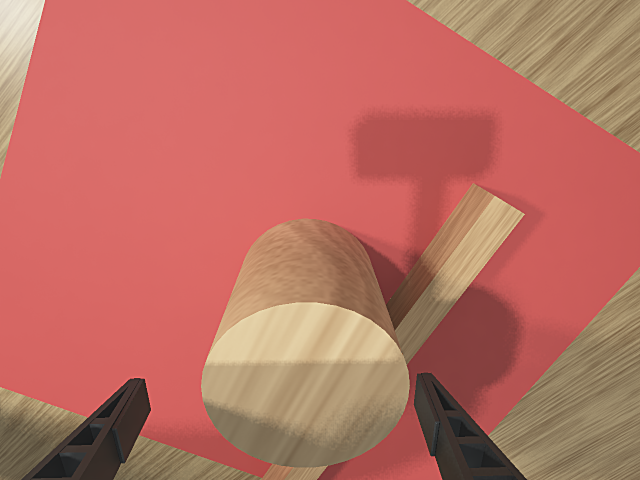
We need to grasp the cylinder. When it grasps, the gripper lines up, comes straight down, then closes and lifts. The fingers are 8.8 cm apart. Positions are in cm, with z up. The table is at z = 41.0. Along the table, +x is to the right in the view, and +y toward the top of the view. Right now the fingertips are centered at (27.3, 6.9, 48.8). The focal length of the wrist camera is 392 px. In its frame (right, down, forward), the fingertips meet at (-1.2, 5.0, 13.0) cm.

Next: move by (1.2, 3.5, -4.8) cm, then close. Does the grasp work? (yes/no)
no
